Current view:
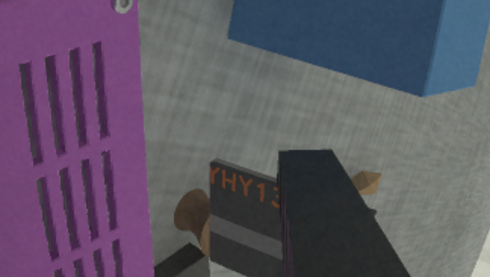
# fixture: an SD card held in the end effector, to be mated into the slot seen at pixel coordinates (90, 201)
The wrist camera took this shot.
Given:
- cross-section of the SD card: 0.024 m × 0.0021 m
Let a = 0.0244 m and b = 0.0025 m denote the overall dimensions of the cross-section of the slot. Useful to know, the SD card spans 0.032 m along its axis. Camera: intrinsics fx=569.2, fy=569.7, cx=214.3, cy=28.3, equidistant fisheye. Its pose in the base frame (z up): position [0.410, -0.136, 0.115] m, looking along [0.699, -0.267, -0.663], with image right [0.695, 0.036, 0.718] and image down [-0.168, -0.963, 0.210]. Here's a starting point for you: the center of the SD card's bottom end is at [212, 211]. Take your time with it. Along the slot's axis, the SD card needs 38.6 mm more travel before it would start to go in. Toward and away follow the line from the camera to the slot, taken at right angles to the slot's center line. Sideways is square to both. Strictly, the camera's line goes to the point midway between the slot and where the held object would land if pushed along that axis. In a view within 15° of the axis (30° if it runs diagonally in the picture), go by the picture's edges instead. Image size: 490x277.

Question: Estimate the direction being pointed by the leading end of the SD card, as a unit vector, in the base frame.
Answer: [-0.17, 0.00, -0.98]
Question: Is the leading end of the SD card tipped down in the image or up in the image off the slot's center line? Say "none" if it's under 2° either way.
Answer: Down
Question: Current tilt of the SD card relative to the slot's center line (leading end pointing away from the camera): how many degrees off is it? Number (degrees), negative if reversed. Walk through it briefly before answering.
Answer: Leading end at [212, 211]
10 mm back along its center line: [256, 229]
If it were straight, that would be at [250, 233]
The difference has a component of 3.2 px away from the camera
At about 2.68 px/mm, that's 3.2 / 2.68 = 1.2 mm
Its rear end leans asin(1.2 / 10) = 7° that way, so its leading end points towards the camera
=> -7
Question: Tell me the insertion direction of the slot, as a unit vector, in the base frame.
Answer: [0.00, 0.00, -1.00]
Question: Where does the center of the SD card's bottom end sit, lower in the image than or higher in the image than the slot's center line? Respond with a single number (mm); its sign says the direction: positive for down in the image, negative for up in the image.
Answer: -12.8
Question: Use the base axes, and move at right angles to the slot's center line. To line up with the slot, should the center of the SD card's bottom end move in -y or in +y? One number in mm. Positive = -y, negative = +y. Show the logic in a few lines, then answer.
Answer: Move down in the image ≈ 12.8 mm, along [-0.73, -0.69, 0.00]
Move away from the camera ≈ 9.3 mm, along [0.69, -0.73, 0.00]
y: 12.8 × -0.69 + 9.3 × -0.73 = -15.6 mm
=> 15.6
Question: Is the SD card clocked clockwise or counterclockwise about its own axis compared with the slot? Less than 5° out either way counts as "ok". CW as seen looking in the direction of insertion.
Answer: ok
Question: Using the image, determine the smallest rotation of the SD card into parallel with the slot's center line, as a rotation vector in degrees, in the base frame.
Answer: [0, -10, 0]
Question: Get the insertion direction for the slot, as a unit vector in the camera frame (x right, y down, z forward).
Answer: [-0.72, -0.21, 0.66]
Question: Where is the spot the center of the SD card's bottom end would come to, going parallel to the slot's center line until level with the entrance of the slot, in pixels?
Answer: [96, 143]
